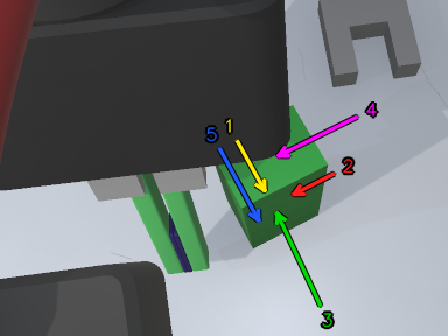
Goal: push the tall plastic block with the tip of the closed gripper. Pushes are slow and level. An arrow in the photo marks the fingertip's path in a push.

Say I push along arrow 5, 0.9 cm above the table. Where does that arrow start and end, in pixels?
From (220, 149) to (258, 220)

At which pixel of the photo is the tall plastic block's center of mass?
(270, 185)

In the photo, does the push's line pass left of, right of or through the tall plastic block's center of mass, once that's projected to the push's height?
Left of it

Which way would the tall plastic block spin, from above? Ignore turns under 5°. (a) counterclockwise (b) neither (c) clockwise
a
